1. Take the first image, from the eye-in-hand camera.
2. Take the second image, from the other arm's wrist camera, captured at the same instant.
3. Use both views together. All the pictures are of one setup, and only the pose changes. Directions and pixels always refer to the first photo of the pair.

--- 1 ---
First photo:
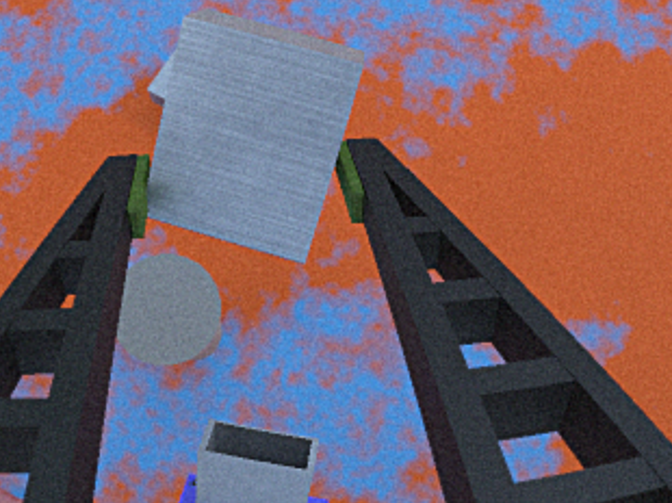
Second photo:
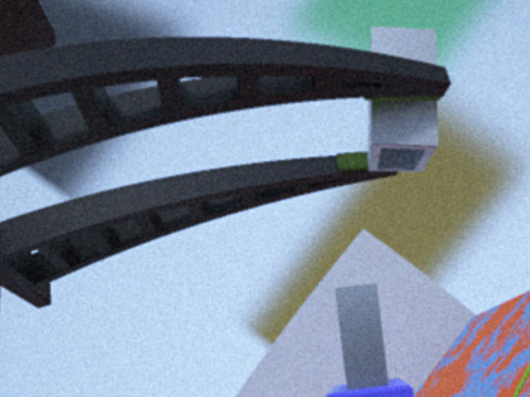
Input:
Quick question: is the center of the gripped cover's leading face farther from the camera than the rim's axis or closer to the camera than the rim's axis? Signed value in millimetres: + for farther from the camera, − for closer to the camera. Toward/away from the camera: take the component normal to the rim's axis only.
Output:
+14.2

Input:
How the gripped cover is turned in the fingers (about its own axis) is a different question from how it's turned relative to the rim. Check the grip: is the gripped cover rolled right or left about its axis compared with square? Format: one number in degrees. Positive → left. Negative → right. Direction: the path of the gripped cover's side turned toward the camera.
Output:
+11.7

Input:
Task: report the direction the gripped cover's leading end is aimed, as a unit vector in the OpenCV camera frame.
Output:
[-0.23, 0.91, 0.35]

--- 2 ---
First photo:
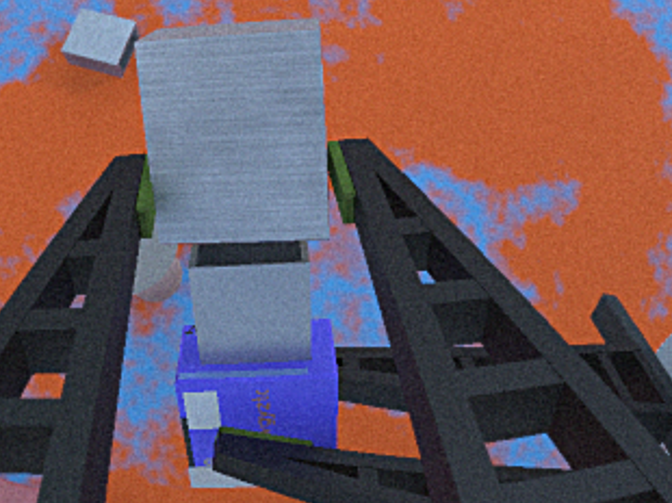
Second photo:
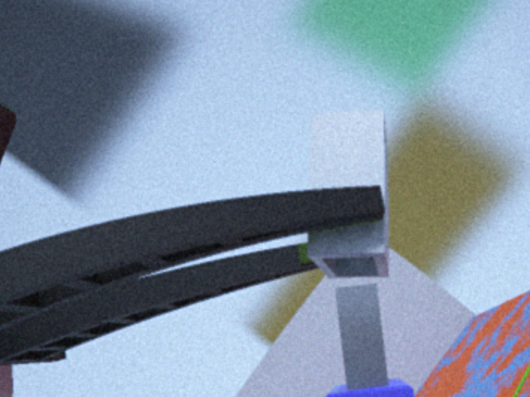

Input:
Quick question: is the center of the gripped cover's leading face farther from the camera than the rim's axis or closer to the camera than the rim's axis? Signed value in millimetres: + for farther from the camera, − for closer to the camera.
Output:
-0.2

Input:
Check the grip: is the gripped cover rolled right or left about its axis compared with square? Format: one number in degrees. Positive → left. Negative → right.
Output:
+7.6

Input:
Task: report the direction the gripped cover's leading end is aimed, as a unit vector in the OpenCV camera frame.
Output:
[0.08, 0.94, 0.34]

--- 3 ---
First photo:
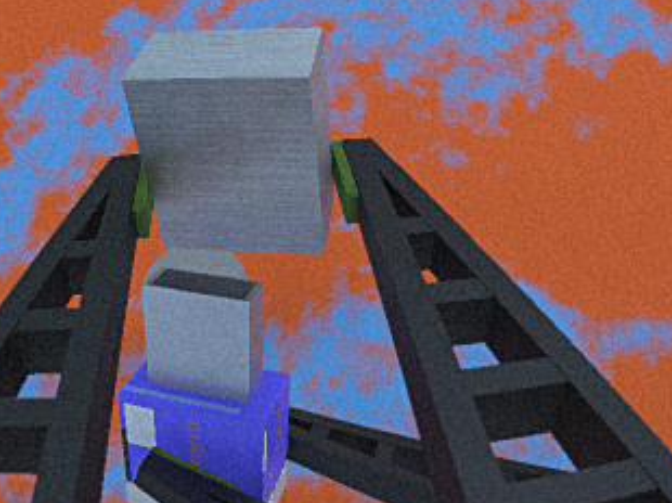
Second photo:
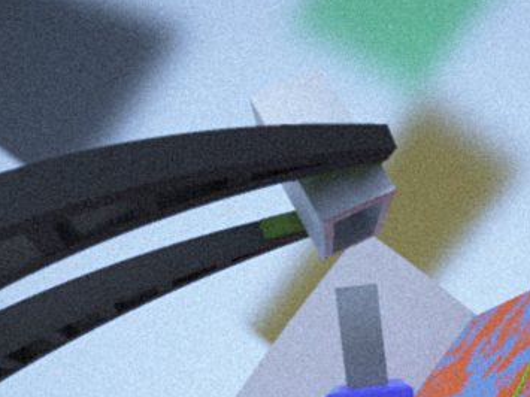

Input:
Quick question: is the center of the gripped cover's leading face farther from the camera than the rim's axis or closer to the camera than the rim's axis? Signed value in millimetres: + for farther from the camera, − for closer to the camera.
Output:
-1.4

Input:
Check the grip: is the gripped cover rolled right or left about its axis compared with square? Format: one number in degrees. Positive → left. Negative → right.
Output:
+14.3

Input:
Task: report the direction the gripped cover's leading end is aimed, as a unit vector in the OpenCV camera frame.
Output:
[0.13, 0.79, 0.60]

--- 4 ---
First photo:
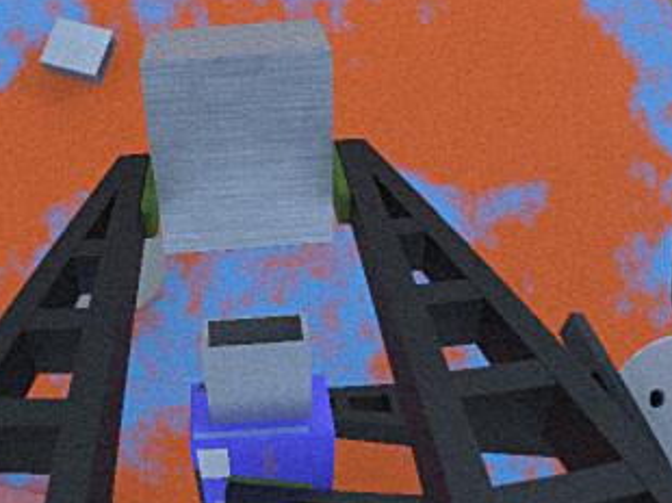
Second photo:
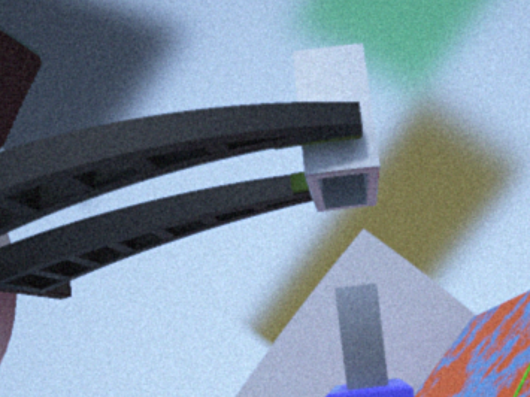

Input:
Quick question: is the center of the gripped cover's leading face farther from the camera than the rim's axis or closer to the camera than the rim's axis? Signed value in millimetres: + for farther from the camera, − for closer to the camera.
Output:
0.0

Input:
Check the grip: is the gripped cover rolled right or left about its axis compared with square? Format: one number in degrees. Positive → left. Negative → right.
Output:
0.0

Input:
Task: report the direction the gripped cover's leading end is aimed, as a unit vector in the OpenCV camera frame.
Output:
[0.06, 0.87, 0.49]

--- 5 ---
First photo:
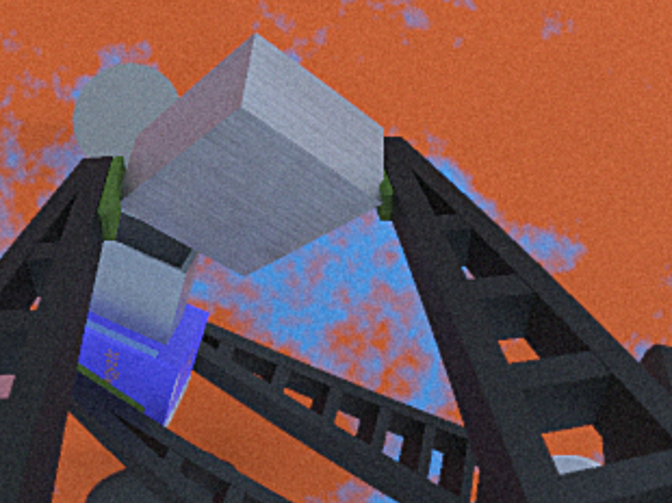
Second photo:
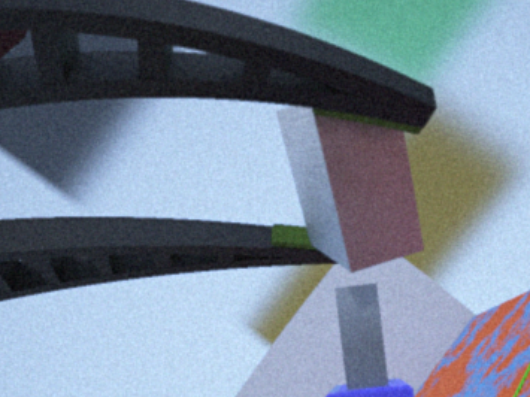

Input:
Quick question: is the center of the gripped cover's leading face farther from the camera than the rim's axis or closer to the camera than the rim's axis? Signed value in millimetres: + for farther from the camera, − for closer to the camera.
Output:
+0.5

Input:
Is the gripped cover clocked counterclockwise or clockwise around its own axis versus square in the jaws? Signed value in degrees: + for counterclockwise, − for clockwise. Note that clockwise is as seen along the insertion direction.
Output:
-14.3

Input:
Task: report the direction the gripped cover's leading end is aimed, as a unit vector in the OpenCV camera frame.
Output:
[-0.63, 0.41, 0.66]
